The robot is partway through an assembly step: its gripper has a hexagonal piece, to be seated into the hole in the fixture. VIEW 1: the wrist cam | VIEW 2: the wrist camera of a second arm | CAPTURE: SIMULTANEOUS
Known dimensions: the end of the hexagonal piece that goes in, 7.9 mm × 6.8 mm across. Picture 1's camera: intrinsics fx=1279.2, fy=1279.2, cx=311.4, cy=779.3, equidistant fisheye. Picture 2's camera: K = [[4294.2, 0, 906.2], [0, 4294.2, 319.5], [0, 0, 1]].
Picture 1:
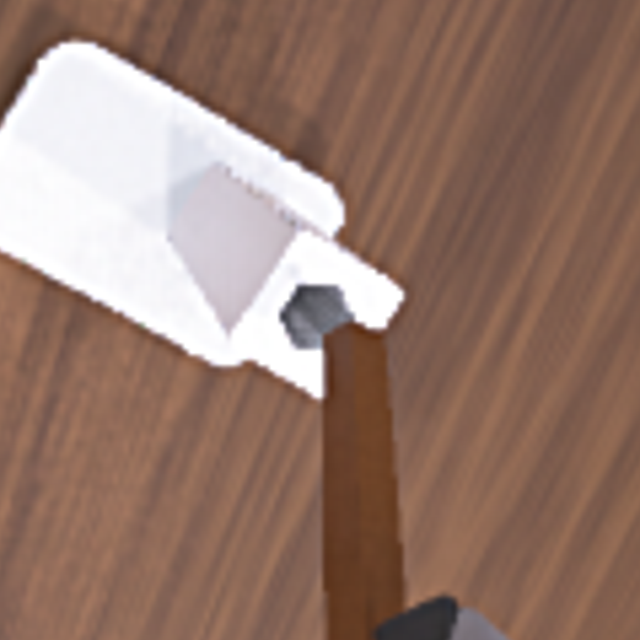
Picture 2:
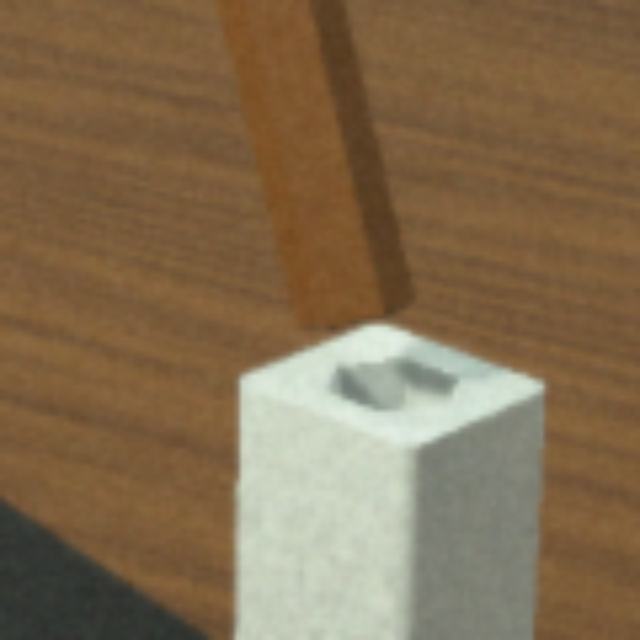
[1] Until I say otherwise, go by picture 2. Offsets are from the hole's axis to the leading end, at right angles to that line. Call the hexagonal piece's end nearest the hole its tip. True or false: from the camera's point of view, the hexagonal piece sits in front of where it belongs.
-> True

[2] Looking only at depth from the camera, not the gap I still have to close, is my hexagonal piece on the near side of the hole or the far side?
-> It's on the near side.

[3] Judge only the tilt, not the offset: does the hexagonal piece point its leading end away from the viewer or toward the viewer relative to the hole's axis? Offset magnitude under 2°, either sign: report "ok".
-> Toward

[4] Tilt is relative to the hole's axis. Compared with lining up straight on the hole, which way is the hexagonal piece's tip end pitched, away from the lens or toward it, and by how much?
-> Toward the lens, 14.1°

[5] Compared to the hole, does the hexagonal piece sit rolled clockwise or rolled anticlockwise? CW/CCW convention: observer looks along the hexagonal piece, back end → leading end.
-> Clockwise

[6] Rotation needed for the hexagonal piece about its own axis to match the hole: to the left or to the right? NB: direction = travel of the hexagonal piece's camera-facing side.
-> Right

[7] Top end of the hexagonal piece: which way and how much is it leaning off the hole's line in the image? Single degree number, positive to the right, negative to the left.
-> -15.1°

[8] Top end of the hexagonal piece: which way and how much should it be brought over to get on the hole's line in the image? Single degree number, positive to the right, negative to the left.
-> 15.1°

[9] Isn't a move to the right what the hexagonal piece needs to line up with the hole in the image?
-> Yes

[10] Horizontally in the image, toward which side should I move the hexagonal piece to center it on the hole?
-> The right.
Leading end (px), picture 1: [354, 347]
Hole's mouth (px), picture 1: [316, 317]
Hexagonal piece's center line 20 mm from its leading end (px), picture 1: [359, 456]
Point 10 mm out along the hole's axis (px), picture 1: [337, 339]
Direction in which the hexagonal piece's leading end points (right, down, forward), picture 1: [0.00, -0.78, 0.62]
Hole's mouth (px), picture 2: [393, 383]
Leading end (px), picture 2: [356, 316]
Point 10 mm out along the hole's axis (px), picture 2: [398, 242]
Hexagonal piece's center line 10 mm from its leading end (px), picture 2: [320, 167]
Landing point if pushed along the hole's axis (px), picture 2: [354, 398]
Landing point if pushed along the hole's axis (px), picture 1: [342, 334]

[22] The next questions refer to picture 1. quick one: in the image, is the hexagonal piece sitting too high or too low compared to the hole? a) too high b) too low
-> b

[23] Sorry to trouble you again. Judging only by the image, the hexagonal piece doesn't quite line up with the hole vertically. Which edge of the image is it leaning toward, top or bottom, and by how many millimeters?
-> Bottom, 2.2 mm

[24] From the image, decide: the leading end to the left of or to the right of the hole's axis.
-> Right

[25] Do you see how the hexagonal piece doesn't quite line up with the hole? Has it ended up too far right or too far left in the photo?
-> It's ended up too far right.
